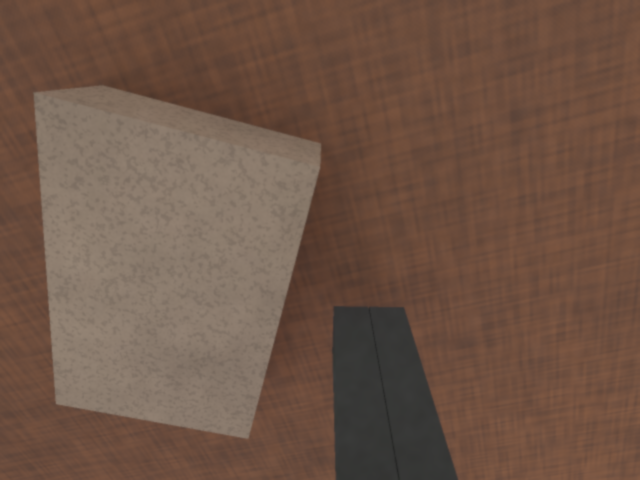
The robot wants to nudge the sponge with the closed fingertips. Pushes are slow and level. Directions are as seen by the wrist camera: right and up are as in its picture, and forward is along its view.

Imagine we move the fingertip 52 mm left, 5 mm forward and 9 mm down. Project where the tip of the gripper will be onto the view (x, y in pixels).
(208, 350)

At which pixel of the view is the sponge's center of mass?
(182, 279)

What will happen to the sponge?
It slides, and turns clockwise by about 25° (seen from above).
